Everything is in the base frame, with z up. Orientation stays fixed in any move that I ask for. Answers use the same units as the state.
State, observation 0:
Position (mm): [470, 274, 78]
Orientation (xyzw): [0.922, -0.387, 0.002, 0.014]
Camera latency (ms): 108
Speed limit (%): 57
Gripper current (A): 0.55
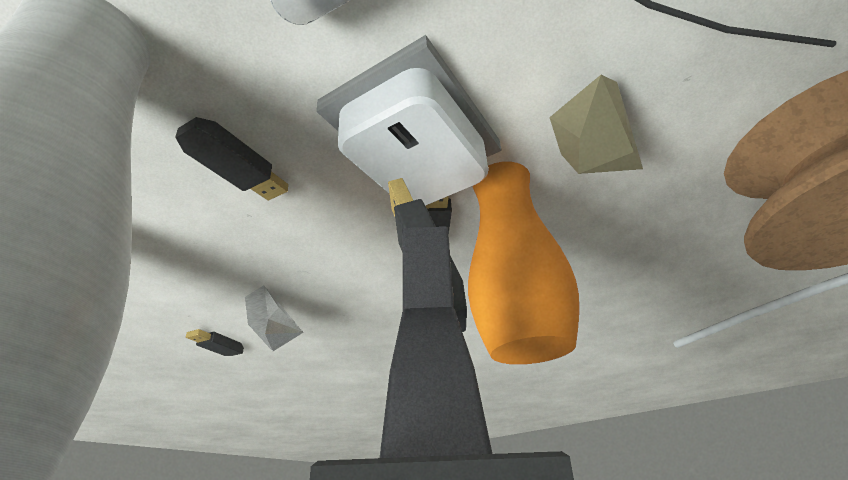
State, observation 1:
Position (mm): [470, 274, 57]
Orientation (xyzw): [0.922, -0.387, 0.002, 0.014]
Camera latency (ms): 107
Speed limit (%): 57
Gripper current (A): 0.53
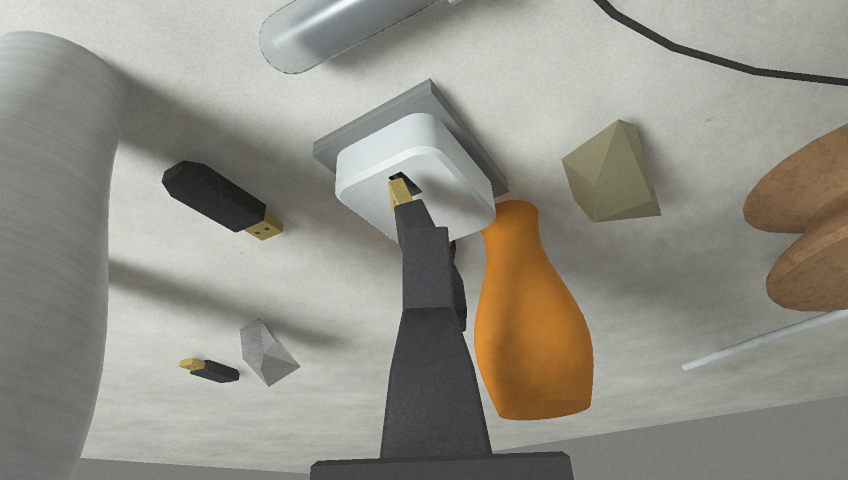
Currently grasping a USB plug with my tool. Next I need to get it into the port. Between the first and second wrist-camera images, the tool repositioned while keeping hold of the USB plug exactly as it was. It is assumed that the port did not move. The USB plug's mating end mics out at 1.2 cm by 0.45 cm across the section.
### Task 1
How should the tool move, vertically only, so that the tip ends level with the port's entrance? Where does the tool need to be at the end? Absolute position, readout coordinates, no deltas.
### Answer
[470, 274, 50]
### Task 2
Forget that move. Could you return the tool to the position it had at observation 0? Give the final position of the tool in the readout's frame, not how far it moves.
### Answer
[470, 274, 78]
